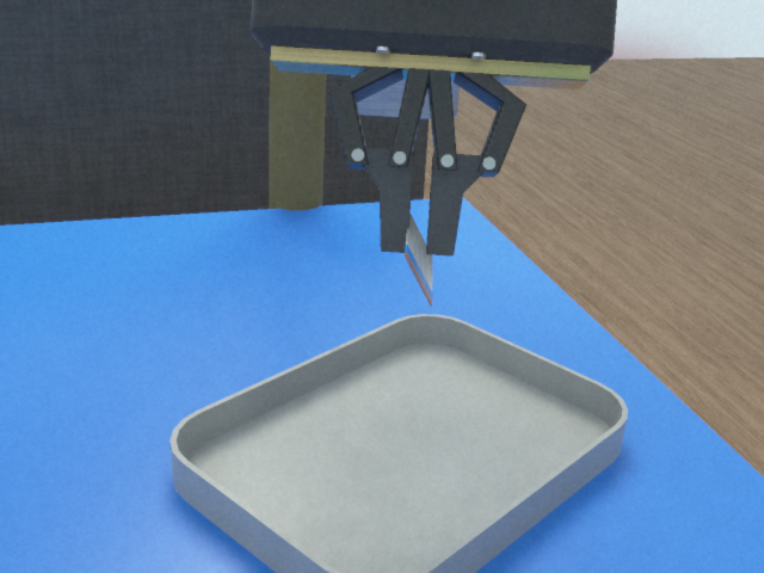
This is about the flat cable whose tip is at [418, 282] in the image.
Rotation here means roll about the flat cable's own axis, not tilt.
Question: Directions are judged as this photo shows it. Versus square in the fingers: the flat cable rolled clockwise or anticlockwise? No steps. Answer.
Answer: anticlockwise
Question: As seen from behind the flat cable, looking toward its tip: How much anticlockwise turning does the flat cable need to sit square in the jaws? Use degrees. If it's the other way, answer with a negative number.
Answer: 28
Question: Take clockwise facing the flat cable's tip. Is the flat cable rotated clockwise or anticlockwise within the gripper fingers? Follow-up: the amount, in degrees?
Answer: anticlockwise, 28°
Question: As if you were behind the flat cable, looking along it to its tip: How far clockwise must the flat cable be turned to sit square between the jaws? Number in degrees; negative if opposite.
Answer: -28
